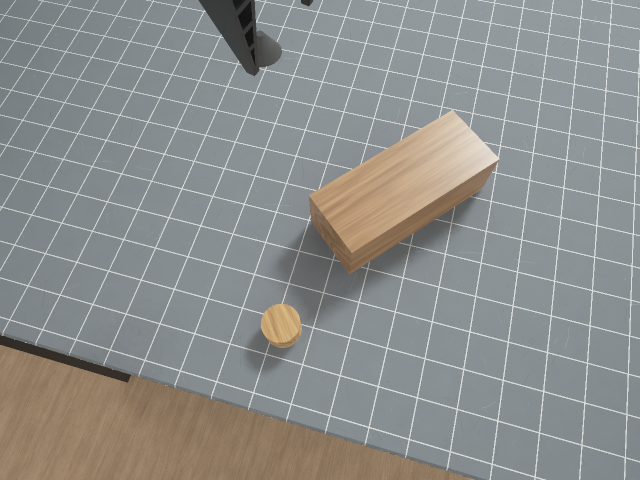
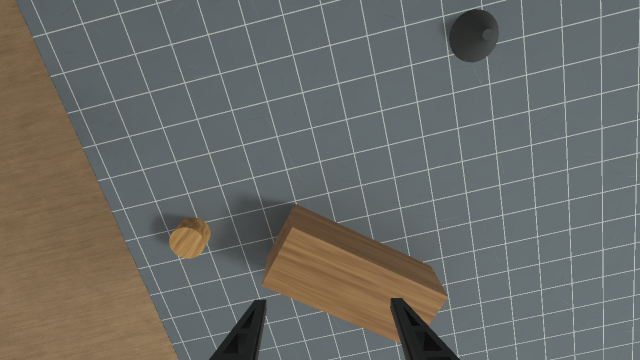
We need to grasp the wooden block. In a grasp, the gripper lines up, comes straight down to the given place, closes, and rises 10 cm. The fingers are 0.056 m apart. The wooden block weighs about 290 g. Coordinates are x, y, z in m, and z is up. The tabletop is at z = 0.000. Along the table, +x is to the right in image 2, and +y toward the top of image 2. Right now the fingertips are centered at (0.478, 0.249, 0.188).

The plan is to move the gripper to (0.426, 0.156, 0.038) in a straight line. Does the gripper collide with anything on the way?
Yes
